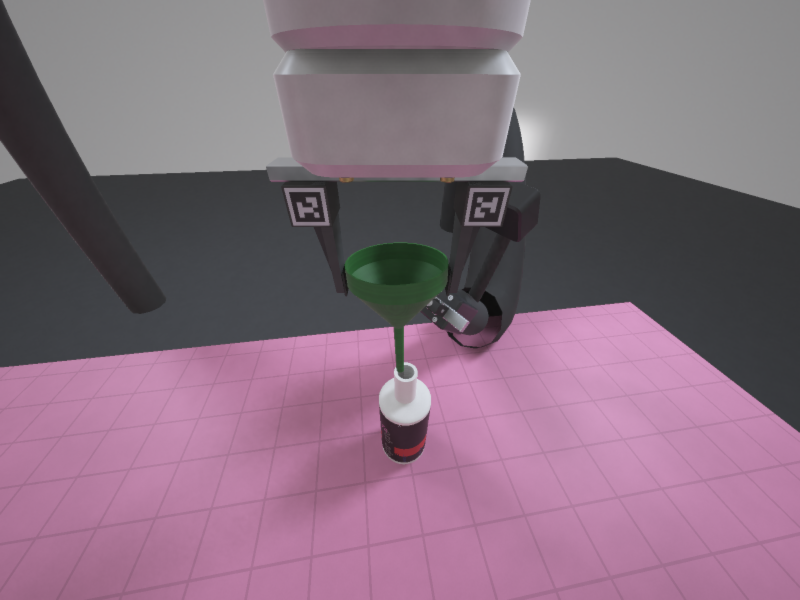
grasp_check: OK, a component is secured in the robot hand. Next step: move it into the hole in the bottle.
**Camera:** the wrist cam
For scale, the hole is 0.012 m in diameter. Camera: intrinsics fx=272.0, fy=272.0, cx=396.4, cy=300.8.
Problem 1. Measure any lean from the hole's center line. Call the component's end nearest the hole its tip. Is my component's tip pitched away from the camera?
No.

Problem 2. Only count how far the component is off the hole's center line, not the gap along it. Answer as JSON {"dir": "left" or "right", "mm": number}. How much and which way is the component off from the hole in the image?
{"dir": "left", "mm": 3.9}

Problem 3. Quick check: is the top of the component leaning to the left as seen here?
Yes.

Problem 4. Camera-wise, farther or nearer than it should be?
Nearer

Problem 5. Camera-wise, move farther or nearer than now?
Farther
